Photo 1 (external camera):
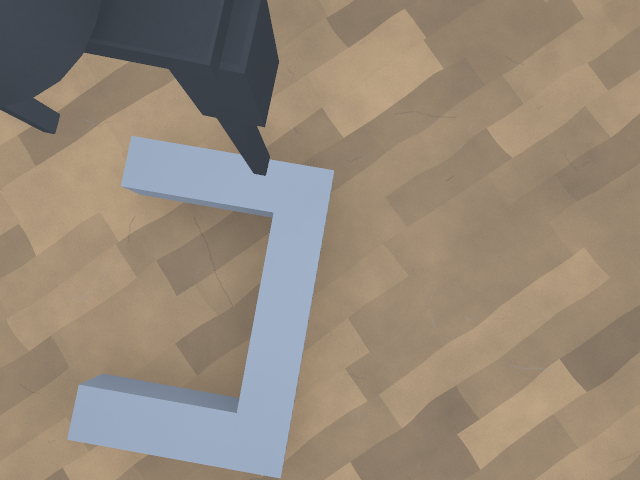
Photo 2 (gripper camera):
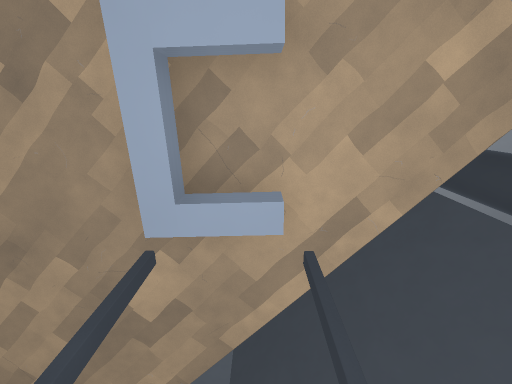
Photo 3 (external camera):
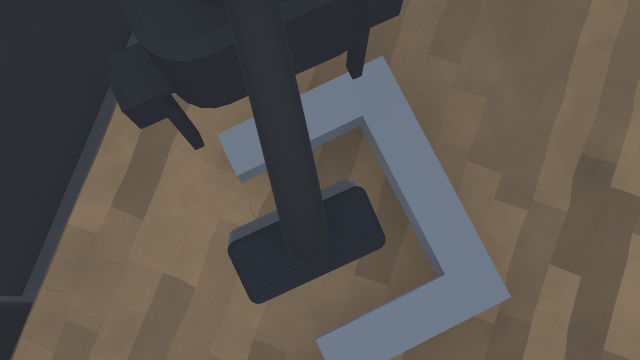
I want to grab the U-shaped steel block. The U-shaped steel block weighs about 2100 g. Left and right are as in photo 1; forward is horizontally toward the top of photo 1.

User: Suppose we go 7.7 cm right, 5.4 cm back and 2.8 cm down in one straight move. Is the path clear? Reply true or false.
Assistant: true
